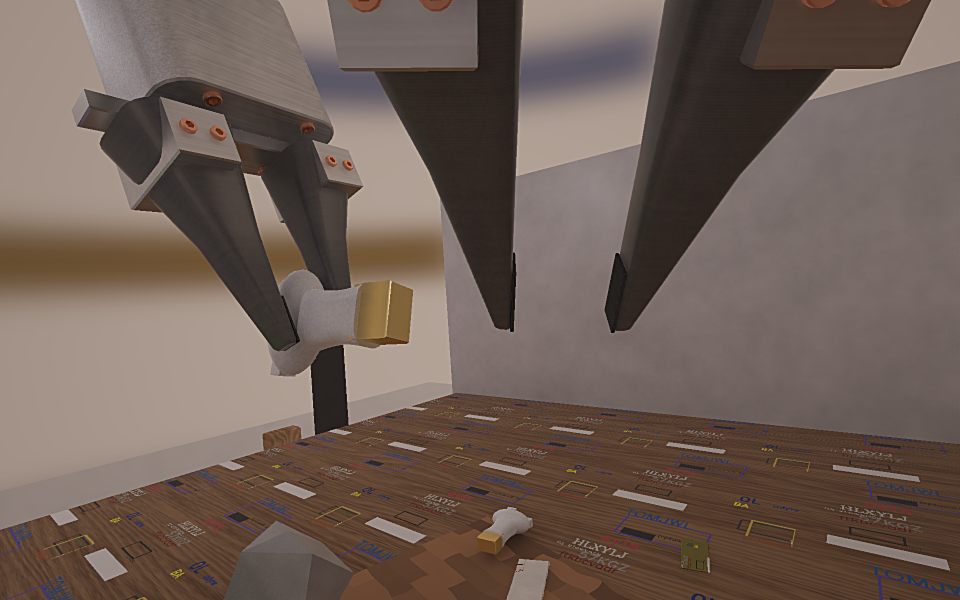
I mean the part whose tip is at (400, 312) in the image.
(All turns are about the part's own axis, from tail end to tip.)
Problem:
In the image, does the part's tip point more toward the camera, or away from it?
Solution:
Toward
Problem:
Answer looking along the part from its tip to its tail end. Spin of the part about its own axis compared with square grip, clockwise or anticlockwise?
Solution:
Clockwise
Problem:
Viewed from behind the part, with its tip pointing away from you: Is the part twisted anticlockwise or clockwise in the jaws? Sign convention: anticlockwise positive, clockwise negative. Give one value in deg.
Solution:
+17
